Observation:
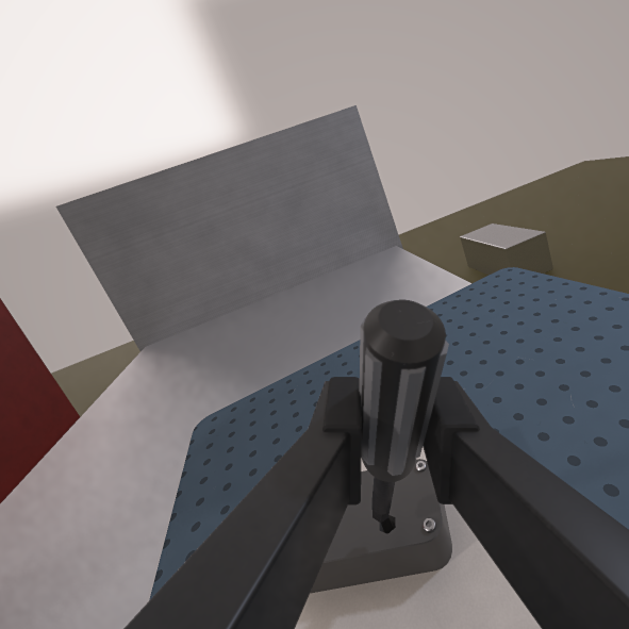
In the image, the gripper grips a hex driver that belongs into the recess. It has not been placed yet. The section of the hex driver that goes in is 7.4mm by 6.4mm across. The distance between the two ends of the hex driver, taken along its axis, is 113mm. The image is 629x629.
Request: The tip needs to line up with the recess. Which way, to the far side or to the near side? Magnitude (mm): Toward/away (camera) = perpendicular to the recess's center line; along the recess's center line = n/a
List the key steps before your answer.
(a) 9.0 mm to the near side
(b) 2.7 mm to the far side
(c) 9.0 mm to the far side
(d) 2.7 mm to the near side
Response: Tip at x=380, y=512, recess at x=387, y=523
Gap along the axis ≈ 10.7 mm
Pushed straight in, it lands at x=388, y=531
Its miss has a component of 6.5 px to the near side
Scale that way ≈ 2.37 px/mm
Offset = 6.5 / 2.37 = 2.7 mm
Final answer: b
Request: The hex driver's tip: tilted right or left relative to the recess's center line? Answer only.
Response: Left
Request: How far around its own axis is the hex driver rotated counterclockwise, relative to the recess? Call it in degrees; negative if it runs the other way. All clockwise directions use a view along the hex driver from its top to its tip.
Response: 0
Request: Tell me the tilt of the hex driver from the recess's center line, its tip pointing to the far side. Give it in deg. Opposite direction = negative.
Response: 27
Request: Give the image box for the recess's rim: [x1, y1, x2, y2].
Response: [379, 514, 395, 533]
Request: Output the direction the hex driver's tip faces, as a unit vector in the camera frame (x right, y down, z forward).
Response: [-0.01, 0.81, 0.59]
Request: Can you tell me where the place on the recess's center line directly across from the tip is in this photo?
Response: x=379, y=505
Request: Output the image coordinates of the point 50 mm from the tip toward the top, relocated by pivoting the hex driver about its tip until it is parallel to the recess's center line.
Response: x=337, y=413
